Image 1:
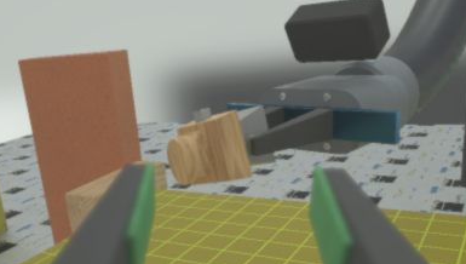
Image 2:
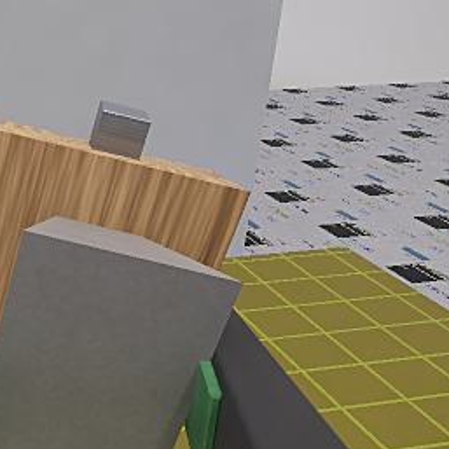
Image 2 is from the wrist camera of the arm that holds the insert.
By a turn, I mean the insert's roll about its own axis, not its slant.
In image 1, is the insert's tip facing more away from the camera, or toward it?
toward
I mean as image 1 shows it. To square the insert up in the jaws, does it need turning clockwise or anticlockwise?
clockwise
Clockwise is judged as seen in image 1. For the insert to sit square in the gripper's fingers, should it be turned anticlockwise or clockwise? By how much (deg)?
clockwise, 13°
